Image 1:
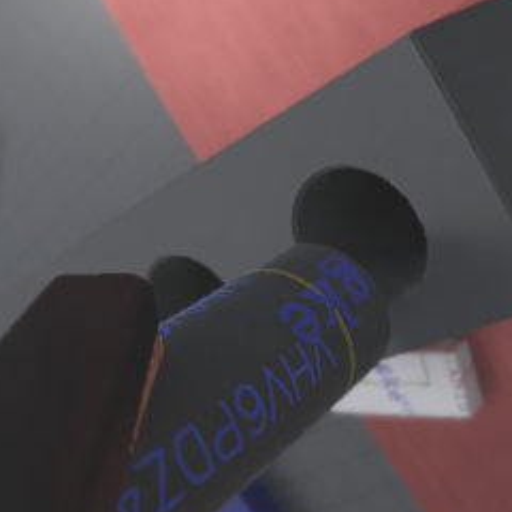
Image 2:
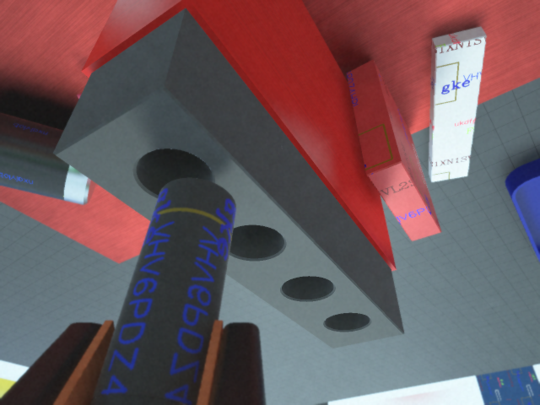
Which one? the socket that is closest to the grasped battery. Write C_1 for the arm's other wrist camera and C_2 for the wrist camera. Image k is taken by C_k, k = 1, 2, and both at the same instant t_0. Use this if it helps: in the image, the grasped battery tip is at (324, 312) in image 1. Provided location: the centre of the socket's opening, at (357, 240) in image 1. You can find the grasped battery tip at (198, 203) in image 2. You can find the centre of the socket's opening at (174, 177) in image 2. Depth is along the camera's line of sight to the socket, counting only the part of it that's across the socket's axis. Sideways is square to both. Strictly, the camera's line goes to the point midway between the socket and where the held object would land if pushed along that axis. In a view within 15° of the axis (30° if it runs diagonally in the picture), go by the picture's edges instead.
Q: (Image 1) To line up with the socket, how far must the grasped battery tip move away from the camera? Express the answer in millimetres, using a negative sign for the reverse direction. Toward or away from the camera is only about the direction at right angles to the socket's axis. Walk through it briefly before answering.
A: Image 1: tip at (324, 312), socket at (357, 240)
Image 2: tip at (198, 203), socket at (174, 177)
Let g be the gap along the axis, d the offset away from image 1's camera, and s the offset downward in image 1
s ≈ 4.4 mm
In image 1 it looks 8.6 mm out along the axis: 0.63 g + 0.78 d - 0.02 s = 8.6
In image 2 it looks 6.5 mm across the axis (right is positive): 0.88 d + 0.47 s = 6.5
Solving: g = 7.6 mm, d = 5.0 mm
Answer: -5.0
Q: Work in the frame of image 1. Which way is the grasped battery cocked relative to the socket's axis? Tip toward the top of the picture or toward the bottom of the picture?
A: Down
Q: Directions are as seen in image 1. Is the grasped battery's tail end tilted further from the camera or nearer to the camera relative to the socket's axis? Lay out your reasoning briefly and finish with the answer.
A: If it were straight, the grasped battery would be seen about 44° from end-on
It's seen about 40° from end-on
Its tail end leans 44 - 40 = 4° nearer to the camera, so its tip points further from the camera
Answer: Nearer
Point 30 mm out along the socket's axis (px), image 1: (206, 355)
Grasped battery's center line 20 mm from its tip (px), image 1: (226, 386)
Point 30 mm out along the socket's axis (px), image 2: (152, 288)
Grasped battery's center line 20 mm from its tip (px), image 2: (180, 277)
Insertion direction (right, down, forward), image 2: [0.00, -0.78, 0.63]
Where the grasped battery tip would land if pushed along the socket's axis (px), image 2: (201, 179)
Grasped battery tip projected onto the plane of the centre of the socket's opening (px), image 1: (355, 286)
